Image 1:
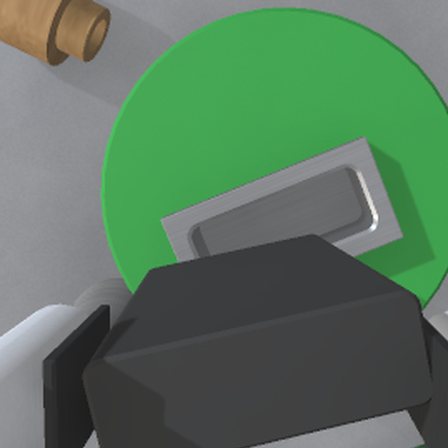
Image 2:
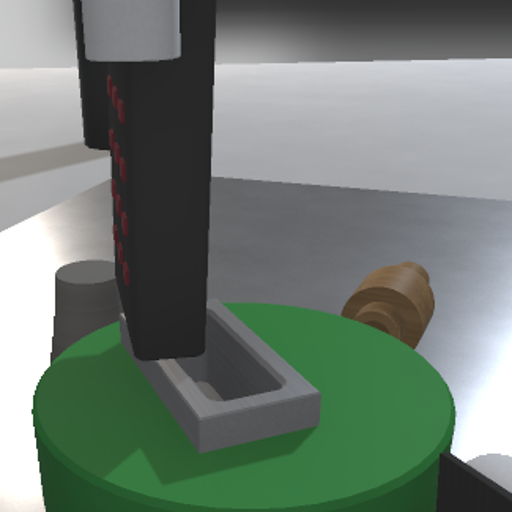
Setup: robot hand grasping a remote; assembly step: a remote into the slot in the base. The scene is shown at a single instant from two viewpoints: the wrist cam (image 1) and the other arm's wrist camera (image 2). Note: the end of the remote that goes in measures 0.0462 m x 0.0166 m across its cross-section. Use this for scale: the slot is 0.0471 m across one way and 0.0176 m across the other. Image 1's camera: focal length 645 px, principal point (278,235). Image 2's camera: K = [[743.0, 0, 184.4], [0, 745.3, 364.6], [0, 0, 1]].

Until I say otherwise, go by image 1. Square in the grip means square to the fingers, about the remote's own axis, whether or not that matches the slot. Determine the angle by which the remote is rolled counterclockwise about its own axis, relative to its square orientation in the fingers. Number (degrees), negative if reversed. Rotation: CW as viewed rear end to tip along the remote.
13
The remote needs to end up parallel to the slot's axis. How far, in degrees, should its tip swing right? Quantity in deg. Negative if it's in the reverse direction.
4
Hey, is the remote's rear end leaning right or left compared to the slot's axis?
Right
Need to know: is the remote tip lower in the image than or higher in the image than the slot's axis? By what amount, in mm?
Lower, 13.3 mm
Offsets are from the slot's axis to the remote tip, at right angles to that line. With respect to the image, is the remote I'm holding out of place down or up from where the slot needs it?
down
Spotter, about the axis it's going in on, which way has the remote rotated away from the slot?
Clockwise
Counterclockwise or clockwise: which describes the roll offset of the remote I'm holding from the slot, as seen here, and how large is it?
Clockwise, 10°.
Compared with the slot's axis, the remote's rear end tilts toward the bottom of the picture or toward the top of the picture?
Up
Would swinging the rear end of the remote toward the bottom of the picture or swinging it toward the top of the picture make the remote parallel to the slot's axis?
Down
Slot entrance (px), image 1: (282,228)
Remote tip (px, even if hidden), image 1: (239,281)
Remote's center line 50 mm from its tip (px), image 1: (250,327)
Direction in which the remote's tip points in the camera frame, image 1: [-0.10, -0.10, 0.99]
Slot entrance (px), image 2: (209,348)
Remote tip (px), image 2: (156,313)
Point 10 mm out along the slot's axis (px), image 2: (209,310)
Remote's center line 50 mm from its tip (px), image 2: (155,111)
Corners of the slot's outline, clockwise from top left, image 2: (144,318), (205,307), (286,385), (213,401)
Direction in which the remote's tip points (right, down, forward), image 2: [-0.01, 0.85, 0.53]
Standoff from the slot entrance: 4.5 mm
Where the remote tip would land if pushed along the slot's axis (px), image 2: (157,329)
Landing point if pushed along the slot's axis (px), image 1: (239,278)
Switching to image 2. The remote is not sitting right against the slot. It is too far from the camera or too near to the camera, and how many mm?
Too far from the camera, by 11.9 mm.
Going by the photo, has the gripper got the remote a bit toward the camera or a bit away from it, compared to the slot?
A bit away from the camera, 11.9 mm.
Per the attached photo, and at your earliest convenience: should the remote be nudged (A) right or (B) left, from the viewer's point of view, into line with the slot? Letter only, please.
A
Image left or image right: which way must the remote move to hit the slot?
Image right
